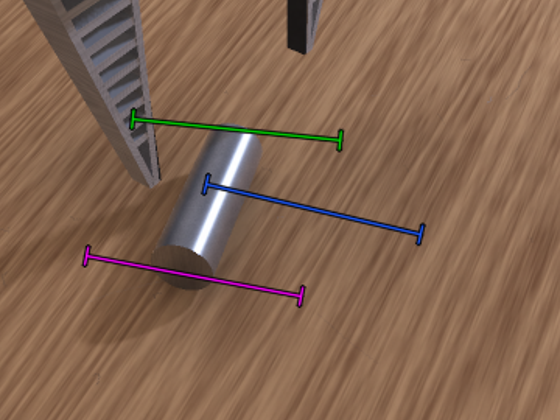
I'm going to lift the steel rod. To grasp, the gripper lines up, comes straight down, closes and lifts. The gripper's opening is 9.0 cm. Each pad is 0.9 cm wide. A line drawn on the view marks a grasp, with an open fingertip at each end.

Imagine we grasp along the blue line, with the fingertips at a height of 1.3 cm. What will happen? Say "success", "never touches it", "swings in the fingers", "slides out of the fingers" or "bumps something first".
bumps something first
